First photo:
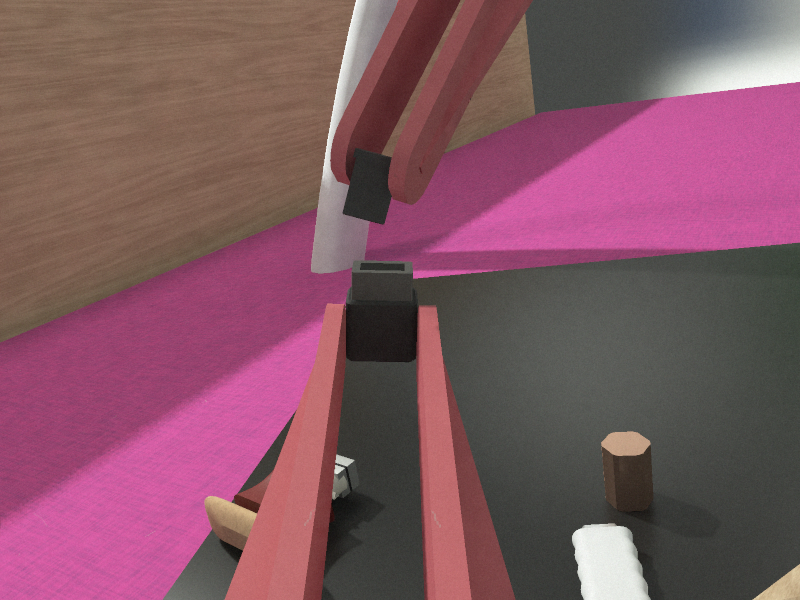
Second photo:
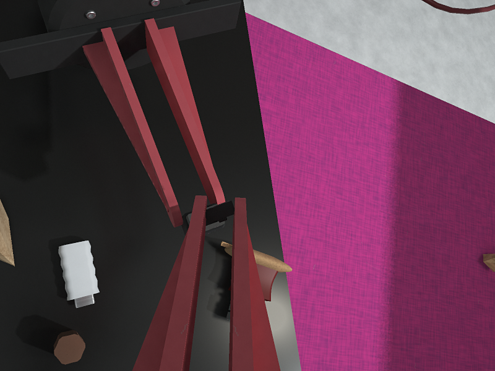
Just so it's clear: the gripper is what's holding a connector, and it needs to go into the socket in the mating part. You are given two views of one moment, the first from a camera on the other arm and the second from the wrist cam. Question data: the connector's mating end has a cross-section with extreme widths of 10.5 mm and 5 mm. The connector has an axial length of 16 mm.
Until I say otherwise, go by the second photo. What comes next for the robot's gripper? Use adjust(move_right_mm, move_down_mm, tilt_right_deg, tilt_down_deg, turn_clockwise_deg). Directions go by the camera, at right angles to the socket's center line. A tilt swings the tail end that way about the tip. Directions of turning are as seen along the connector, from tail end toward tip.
adjust(-4.1, 2.8, 11, -11, 1)
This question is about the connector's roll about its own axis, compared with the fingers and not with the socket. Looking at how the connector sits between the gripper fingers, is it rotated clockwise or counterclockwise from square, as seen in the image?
Counterclockwise
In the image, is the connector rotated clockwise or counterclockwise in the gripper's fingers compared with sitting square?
counterclockwise
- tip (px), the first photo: (363,218)
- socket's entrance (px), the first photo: (382,266)
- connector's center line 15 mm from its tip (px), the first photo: (378,158)
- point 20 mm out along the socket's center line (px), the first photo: (383,188)
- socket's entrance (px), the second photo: (206,219)
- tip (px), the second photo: (220,209)
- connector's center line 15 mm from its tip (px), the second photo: (219,212)
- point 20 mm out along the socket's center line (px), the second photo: (213,214)
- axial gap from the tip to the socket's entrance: 12.8 mm
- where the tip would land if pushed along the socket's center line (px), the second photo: (215,213)
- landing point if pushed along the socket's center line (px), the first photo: (363,267)
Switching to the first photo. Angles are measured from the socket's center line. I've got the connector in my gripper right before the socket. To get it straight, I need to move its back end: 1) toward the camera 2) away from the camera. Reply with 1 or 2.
1
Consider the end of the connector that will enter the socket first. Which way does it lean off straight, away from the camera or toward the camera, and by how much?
Toward the camera, 6°
